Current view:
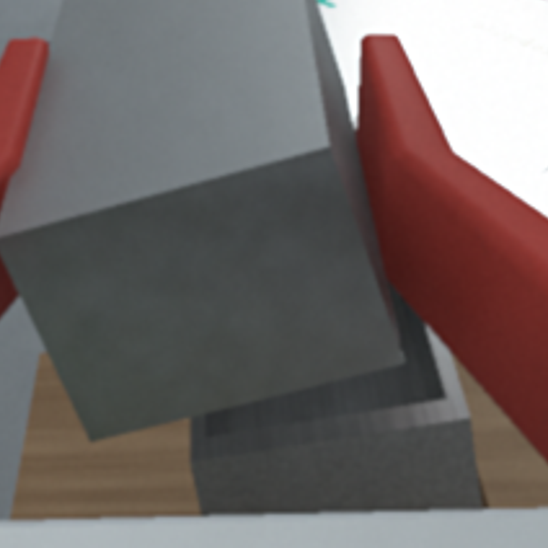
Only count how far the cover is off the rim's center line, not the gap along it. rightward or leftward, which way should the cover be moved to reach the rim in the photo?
rightward
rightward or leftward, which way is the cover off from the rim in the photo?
leftward
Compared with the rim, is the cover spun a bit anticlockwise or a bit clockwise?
clockwise
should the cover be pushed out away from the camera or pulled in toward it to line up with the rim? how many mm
pulled in toward the camera, 0.8 mm
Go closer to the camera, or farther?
Closer.
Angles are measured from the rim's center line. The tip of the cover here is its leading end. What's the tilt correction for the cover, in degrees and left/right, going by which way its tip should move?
9° left
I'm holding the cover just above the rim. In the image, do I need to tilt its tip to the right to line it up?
No
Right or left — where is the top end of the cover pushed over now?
It is pushed over to the left.
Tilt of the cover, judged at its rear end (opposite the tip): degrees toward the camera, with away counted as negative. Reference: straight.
2°
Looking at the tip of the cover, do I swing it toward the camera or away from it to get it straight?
Toward
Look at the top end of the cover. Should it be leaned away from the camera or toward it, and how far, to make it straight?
Away from the camera, 2 degrees
